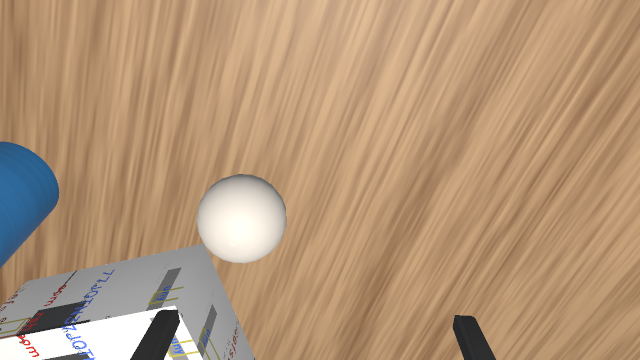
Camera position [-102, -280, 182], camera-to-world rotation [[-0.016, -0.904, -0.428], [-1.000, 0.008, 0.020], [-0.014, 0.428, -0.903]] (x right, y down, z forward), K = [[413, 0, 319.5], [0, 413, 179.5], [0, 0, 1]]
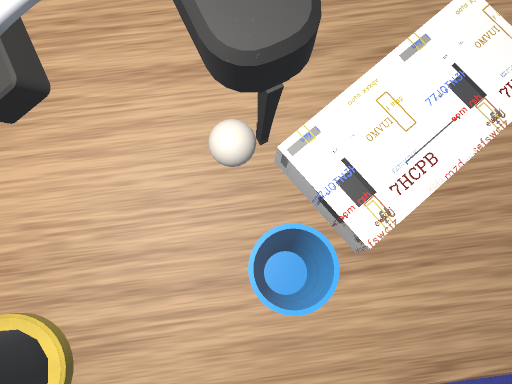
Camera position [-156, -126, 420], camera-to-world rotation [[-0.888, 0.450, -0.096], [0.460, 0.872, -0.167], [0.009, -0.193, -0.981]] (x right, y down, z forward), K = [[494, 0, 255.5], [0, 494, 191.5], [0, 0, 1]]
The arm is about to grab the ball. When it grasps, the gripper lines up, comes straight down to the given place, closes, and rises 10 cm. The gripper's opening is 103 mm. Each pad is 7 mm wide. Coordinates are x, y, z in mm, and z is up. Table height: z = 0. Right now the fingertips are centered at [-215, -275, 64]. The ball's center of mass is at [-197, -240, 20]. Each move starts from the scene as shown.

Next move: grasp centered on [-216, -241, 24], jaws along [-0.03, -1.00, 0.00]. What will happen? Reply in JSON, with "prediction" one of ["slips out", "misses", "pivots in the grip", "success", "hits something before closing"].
{"prediction": "slips out"}

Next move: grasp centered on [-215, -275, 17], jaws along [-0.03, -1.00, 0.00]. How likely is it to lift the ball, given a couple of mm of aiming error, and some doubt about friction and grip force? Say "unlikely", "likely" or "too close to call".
unlikely

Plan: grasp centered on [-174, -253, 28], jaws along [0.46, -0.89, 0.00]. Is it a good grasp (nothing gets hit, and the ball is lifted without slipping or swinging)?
No.

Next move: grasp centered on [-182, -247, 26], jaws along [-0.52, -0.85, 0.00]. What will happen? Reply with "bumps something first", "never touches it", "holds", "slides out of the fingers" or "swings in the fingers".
slides out of the fingers

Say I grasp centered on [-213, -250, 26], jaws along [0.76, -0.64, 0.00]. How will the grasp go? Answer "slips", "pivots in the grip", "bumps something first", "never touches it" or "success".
bumps something first

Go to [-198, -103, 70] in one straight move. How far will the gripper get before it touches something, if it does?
About 66 mm
